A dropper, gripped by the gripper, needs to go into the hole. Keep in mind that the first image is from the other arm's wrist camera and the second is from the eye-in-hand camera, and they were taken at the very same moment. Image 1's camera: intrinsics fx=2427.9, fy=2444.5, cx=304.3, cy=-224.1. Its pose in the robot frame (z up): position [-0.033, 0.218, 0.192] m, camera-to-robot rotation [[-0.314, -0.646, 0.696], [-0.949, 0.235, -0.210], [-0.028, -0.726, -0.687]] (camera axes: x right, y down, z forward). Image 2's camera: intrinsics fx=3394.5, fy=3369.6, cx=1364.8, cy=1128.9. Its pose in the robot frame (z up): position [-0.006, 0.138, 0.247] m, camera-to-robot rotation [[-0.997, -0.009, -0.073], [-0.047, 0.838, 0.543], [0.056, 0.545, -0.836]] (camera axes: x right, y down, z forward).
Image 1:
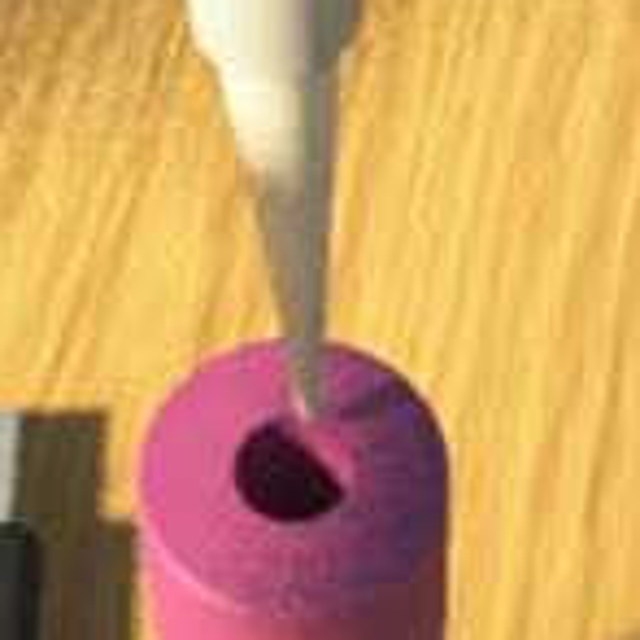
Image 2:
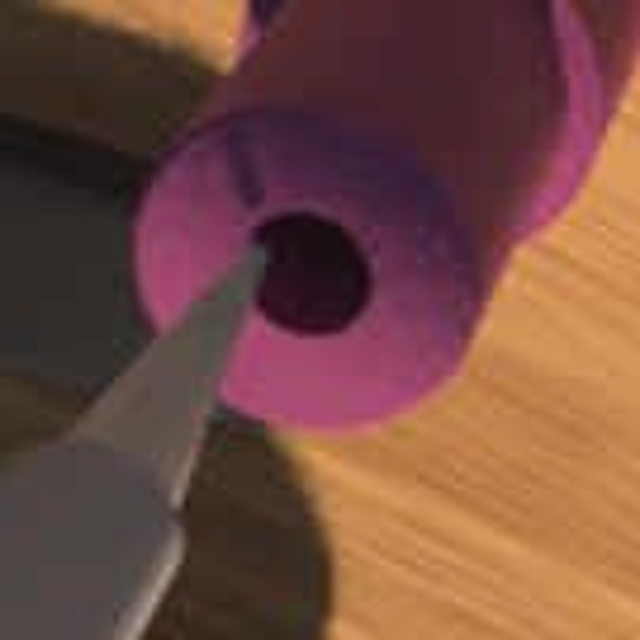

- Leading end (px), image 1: (309, 413)
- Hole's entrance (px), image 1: (292, 468)
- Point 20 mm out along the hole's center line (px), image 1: (280, 255)
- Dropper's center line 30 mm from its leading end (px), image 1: (282, 69)
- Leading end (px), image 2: (256, 253)
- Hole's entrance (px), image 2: (305, 275)
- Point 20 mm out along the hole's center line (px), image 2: (218, 415)
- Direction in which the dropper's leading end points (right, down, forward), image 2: [-0.06, -0.56, 0.83]
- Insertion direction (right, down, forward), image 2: [-0.06, -0.55, 0.84]
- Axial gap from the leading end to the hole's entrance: 0.18 cm
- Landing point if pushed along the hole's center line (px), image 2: (263, 242)
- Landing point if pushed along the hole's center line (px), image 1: (310, 430)
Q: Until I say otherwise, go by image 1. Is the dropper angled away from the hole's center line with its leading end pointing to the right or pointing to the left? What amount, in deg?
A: Right, 1 degree
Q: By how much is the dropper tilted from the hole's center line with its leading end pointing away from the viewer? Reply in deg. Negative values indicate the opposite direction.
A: 0
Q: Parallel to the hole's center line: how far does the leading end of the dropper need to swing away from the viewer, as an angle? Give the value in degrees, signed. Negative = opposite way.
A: 0
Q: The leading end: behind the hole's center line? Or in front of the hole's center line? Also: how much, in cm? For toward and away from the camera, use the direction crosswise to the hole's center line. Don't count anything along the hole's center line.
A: Behind, 0.23 cm
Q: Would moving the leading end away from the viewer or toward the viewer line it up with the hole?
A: Toward
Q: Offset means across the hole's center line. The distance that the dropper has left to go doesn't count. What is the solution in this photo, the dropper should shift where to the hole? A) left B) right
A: A
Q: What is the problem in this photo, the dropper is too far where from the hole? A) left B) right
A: B
